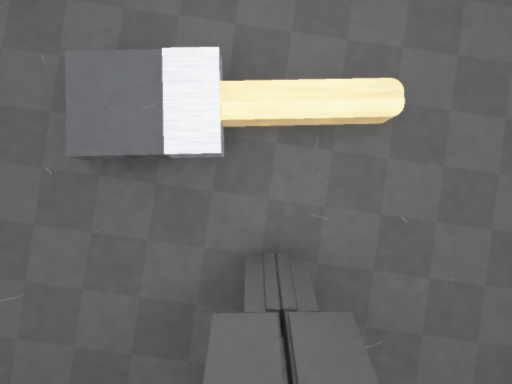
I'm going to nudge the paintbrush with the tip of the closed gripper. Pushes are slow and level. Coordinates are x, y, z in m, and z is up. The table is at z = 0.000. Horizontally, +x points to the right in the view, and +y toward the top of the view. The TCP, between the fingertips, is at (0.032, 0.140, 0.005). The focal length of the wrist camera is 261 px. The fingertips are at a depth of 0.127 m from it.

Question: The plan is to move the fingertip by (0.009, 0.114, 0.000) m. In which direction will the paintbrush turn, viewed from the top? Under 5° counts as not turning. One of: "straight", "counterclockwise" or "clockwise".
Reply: counterclockwise

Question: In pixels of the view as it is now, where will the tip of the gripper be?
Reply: (292, 34)

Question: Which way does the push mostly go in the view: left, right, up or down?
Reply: up

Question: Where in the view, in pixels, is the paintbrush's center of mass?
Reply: (206, 105)

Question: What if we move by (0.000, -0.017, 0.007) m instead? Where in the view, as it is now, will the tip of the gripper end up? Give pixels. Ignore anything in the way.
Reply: (276, 308)
